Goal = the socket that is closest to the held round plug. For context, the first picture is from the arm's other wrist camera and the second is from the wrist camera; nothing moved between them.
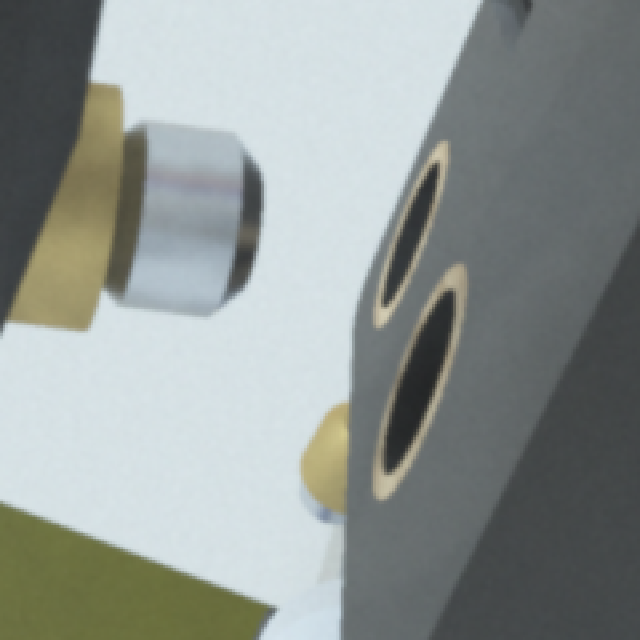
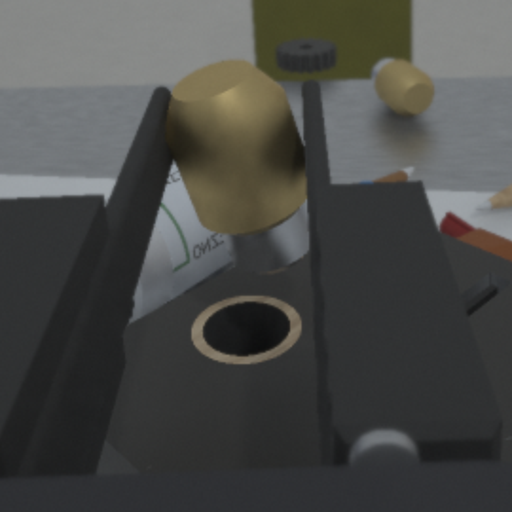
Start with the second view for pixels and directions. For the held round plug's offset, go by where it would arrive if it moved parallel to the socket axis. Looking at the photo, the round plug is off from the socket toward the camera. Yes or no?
Yes

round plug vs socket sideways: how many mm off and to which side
7.3 mm, right

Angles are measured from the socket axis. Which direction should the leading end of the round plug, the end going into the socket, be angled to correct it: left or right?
left

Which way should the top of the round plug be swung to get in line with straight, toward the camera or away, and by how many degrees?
Away from the camera, 4°
